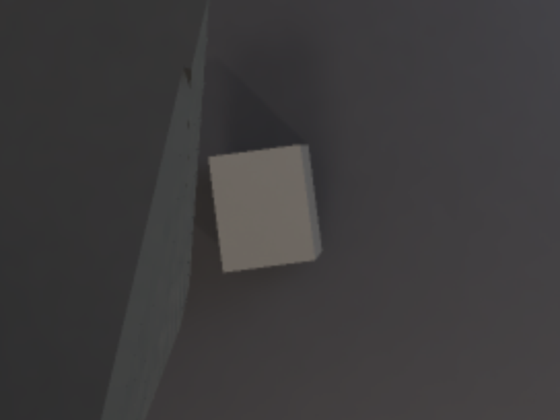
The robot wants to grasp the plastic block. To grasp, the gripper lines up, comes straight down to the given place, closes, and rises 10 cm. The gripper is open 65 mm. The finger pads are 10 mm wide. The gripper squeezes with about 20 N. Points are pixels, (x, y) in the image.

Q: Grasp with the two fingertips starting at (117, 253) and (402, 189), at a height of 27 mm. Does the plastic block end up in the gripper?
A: No
